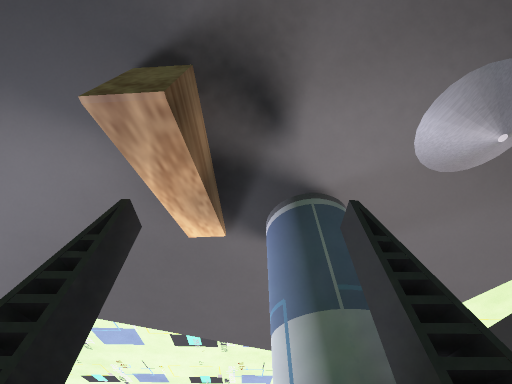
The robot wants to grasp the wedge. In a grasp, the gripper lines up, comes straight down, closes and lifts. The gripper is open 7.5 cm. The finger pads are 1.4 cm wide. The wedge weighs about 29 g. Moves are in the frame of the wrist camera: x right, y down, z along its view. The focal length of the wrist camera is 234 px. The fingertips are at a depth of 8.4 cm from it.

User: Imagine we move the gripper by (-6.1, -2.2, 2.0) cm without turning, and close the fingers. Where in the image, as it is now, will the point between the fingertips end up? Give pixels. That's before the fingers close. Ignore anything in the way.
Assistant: (106, 160)

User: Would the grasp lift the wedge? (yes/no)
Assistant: no

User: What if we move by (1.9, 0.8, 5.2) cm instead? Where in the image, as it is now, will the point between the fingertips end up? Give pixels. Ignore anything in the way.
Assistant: (279, 218)

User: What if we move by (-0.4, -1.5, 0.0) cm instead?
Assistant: (228, 172)
